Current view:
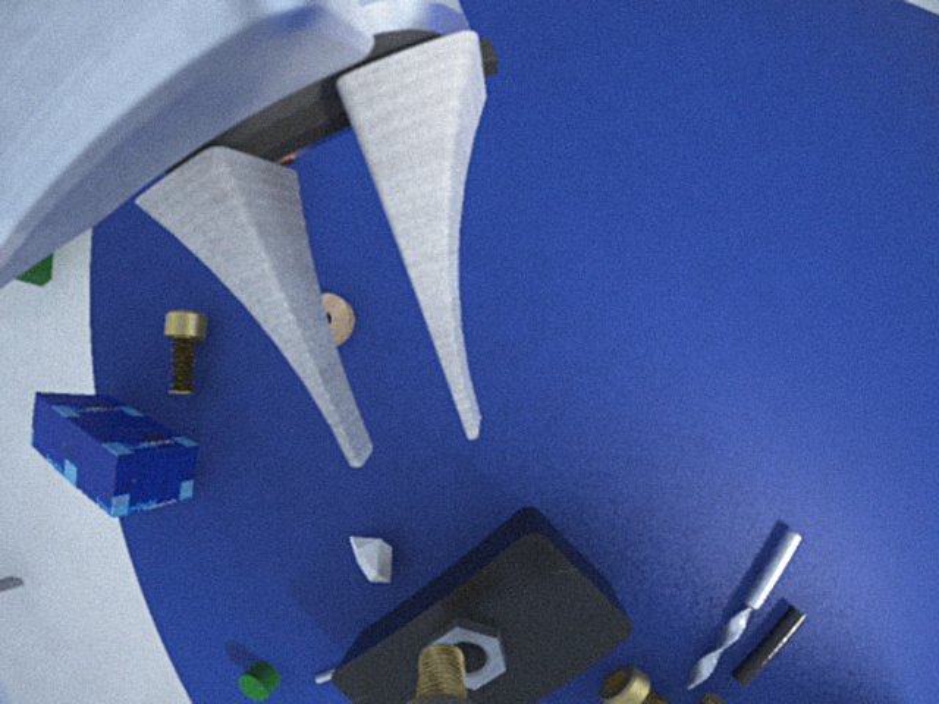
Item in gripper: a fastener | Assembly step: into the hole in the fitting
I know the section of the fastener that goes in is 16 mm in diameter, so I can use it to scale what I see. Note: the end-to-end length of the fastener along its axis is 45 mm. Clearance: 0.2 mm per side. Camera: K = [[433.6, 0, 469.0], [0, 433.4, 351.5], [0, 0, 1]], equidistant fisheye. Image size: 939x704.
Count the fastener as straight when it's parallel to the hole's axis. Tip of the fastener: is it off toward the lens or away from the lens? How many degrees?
Toward the lens, 5°

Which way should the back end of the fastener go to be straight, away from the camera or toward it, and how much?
Toward the camera, 5 degrees.

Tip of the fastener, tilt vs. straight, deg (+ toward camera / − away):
5°

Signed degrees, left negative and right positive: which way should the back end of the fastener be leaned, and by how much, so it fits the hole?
-9°

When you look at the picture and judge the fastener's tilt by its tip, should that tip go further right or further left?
The tip should go further right.

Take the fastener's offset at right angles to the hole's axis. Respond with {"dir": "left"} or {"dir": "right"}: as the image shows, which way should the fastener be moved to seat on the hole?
{"dir": "right"}

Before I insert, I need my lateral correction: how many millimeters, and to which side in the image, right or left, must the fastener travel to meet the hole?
9.0 mm, right

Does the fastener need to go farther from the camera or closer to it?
Farther from the camera, by 8.8 mm.

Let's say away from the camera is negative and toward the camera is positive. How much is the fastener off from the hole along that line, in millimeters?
+8.8 mm
